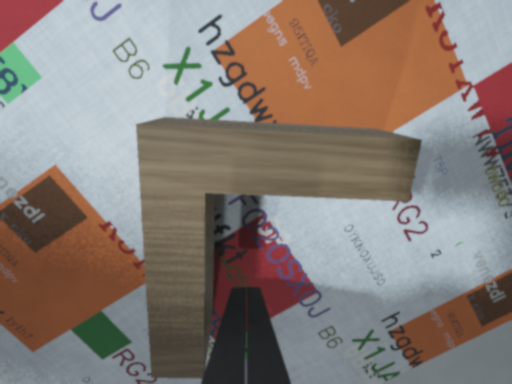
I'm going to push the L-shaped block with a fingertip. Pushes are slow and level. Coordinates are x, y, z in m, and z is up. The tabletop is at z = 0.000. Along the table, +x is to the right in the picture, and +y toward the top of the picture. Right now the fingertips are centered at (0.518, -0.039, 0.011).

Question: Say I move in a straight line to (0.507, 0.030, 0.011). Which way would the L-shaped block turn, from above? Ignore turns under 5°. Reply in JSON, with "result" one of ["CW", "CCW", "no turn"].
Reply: {"result": "no turn"}

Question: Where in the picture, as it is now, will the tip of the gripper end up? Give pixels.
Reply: (211, 126)

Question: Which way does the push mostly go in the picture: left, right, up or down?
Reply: up

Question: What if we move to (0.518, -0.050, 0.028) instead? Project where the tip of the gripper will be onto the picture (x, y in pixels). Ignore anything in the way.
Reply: (246, 343)
